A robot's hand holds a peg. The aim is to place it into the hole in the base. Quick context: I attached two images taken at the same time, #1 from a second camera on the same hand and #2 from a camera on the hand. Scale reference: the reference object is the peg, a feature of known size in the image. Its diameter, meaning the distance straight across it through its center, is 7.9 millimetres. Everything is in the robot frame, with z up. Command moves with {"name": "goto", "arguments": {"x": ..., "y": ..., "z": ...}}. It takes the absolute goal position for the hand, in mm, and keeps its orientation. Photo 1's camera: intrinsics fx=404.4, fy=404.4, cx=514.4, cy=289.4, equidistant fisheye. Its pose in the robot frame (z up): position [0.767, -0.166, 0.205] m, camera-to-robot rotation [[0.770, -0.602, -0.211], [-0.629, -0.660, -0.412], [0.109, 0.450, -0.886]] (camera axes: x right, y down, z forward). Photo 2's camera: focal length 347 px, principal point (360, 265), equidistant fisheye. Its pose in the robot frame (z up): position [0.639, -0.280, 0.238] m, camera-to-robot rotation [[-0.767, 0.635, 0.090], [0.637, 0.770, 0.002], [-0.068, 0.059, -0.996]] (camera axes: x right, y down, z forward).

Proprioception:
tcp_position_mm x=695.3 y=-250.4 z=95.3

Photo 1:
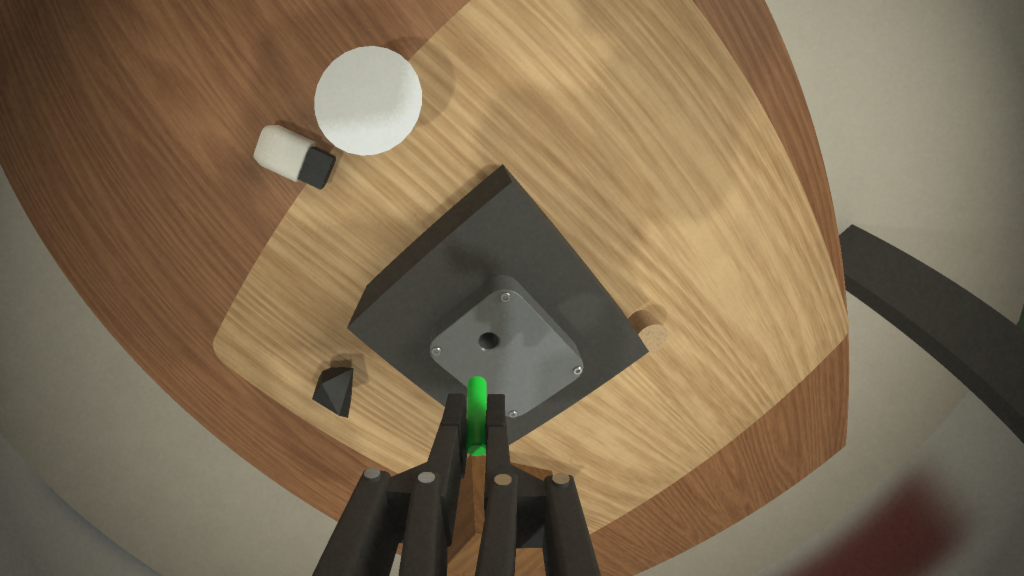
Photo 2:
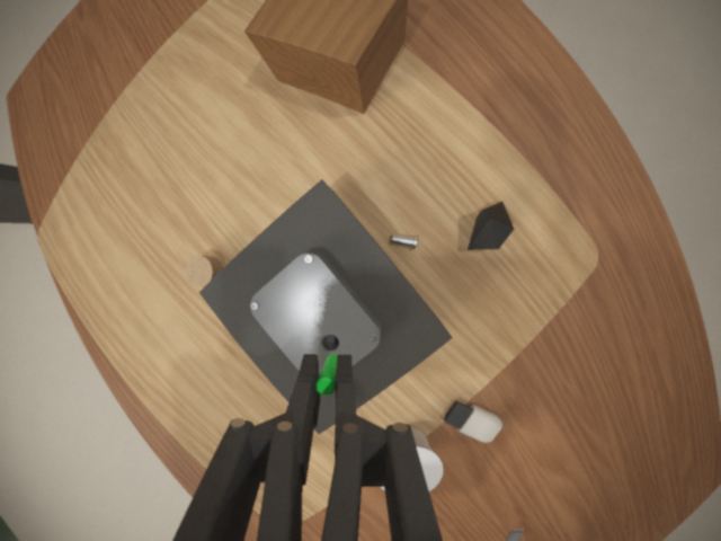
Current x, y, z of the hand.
x=695.3 y=-250.4 z=95.3
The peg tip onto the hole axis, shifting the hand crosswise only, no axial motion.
{"name": "goto", "arguments": {"x": 700.2, "y": -255.0, "z": 95.3}}
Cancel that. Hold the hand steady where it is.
{"name": "goto", "arguments": {"x": 695.3, "y": -250.4, "z": 95.3}}
